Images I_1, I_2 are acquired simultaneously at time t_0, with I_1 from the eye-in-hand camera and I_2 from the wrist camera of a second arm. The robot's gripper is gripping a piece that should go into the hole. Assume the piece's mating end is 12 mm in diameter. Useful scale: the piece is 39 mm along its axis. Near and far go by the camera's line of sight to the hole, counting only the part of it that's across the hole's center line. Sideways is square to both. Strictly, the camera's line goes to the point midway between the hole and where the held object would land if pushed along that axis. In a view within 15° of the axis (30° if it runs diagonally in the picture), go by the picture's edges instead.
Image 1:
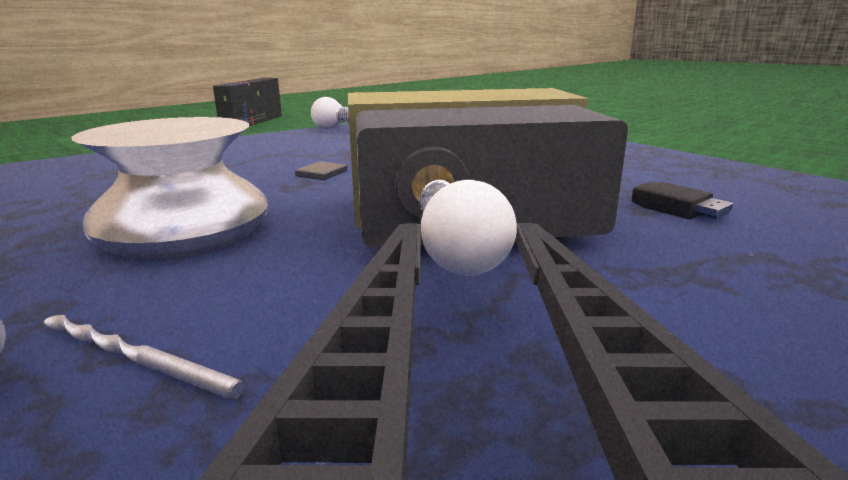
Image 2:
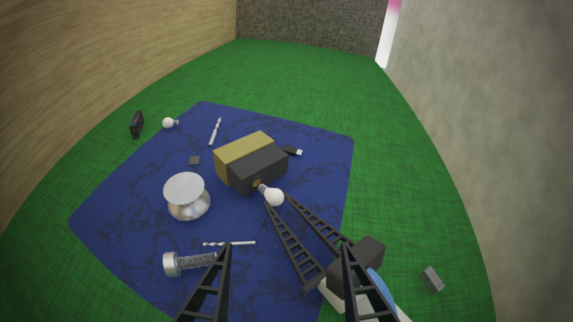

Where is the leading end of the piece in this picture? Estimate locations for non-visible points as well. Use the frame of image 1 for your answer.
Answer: [437, 197]
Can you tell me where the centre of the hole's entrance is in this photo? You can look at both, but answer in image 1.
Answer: [433, 185]
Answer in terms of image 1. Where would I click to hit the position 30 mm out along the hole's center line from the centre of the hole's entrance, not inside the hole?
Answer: [450, 216]
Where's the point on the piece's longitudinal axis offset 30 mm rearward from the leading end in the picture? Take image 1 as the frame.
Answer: [472, 232]
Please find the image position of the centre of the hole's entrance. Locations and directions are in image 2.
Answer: [256, 182]
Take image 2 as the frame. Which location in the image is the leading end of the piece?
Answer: [260, 187]
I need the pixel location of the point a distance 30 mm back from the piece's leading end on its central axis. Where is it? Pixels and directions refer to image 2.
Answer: [276, 198]
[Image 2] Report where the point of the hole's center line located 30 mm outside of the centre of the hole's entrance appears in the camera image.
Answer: [270, 195]
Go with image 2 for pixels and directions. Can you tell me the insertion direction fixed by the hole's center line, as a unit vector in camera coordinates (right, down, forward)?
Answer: [-0.68, -0.53, 0.50]
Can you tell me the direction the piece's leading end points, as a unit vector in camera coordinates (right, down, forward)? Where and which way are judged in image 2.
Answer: [-0.78, -0.47, 0.41]
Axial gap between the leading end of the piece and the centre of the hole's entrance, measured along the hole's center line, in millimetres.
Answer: 9 mm
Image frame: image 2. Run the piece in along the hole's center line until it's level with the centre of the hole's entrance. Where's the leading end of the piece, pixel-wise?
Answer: [256, 183]
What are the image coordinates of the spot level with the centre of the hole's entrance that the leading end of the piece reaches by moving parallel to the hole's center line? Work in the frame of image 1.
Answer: [433, 189]
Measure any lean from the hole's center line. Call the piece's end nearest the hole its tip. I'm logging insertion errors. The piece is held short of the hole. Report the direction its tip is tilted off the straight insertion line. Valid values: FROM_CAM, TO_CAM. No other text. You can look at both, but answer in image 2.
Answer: TO_CAM
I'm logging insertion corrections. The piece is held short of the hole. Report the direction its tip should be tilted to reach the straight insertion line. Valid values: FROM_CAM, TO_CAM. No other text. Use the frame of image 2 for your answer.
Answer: FROM_CAM
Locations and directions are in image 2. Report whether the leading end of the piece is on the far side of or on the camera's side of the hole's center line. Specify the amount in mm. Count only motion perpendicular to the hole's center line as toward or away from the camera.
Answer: Far side, 1 mm
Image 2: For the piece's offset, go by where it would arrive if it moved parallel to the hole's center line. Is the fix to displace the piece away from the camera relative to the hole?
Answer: No
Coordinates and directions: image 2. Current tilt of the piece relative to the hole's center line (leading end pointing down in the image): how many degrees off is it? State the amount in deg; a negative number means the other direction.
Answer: 7
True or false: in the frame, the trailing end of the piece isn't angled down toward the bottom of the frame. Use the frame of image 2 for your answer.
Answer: True
